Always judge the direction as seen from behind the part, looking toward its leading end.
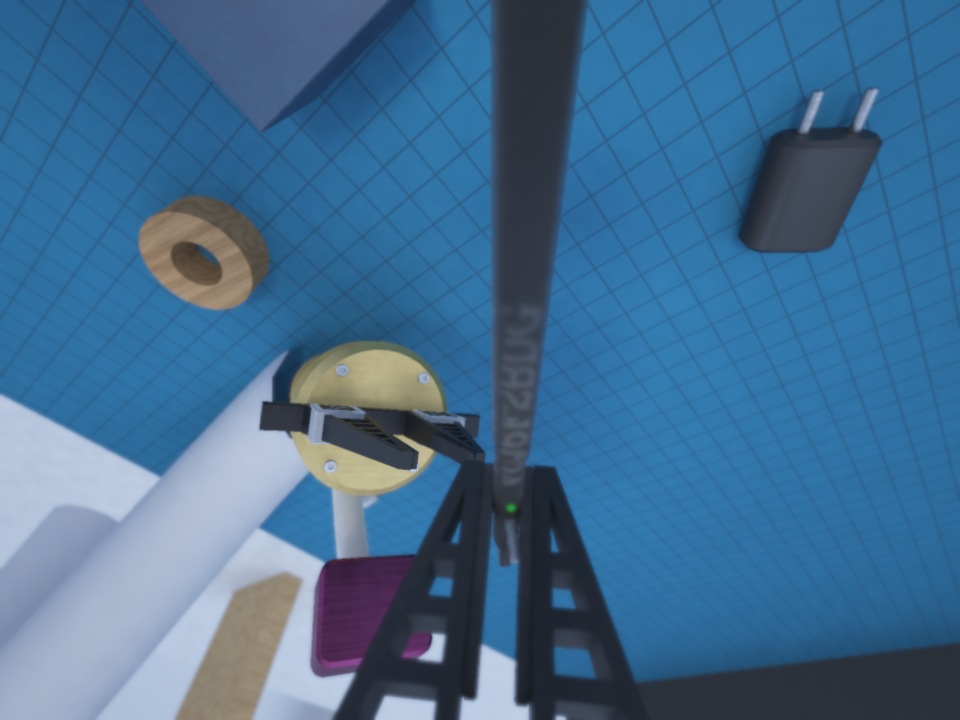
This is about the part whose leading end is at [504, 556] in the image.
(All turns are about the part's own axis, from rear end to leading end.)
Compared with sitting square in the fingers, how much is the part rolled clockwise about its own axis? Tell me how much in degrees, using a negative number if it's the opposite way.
-11.3
